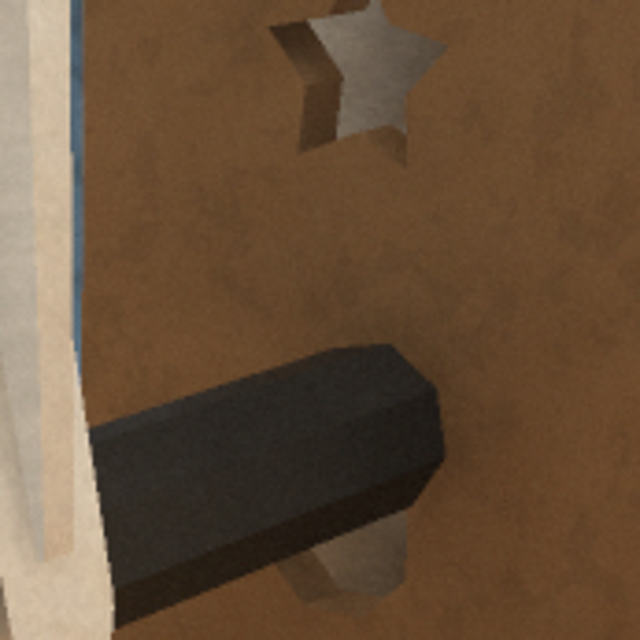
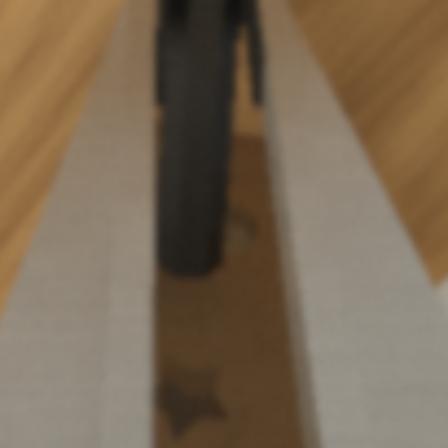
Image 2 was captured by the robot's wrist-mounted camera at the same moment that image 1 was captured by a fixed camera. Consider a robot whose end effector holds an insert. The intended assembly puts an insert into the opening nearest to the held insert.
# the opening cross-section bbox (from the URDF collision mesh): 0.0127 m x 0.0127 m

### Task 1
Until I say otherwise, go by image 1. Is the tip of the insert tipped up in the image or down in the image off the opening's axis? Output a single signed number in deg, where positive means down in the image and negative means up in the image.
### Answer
1
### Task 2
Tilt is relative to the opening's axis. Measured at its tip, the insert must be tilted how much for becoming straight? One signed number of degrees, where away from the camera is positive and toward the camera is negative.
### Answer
+2°
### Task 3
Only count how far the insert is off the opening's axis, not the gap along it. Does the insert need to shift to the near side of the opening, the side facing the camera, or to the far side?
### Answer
far
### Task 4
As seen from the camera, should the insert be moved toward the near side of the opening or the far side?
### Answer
far
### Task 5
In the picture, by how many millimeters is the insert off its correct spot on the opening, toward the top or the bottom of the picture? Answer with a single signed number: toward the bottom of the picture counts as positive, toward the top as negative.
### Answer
-6.5 mm
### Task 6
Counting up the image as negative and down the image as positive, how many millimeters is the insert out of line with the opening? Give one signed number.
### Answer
-6.5 mm
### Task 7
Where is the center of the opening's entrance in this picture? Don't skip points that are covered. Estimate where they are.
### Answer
(336, 534)
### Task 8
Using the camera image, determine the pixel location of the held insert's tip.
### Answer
(372, 427)
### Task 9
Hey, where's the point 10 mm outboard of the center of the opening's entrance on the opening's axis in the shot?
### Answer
(268, 564)
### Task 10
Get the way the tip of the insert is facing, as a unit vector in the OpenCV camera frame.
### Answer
[0.58, -0.33, 0.74]
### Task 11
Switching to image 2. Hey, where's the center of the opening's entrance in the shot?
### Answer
(222, 227)
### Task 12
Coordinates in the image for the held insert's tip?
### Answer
(188, 251)
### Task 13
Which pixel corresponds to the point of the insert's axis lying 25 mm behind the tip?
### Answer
(195, 138)
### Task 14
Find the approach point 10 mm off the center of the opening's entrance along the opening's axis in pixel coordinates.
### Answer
(223, 184)
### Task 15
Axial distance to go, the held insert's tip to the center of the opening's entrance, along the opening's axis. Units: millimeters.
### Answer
3.1 mm
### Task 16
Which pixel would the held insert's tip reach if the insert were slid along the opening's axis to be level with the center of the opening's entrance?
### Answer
(188, 264)
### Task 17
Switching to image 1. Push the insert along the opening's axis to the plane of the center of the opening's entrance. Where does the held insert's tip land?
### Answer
(393, 419)
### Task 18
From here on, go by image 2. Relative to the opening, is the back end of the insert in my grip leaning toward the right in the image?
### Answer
Yes
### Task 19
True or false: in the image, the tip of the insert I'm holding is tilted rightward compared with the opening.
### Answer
False
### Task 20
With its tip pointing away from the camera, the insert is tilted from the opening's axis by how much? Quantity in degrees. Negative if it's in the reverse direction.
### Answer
0
